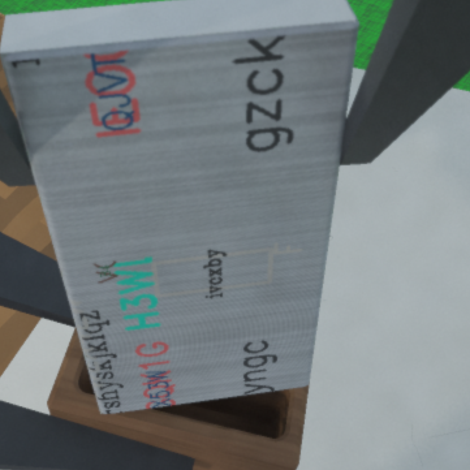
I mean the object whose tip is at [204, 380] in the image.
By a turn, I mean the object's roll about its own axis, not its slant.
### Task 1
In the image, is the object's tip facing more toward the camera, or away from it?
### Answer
away
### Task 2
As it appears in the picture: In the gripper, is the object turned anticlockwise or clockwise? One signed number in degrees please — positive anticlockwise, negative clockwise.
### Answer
4
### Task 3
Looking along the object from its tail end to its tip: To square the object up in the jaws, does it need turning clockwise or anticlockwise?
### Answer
clockwise
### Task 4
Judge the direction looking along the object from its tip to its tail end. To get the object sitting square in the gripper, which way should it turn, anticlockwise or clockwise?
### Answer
anticlockwise
